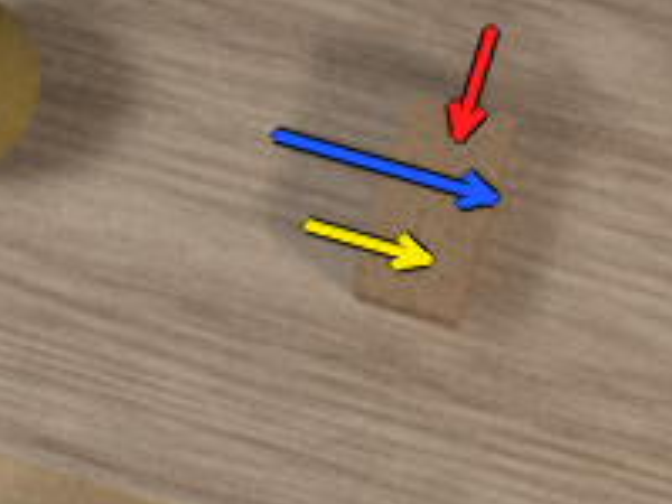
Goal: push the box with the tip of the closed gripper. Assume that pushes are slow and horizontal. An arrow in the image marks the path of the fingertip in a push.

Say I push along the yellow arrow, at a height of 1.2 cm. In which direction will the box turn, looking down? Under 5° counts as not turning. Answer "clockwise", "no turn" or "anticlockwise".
anticlockwise
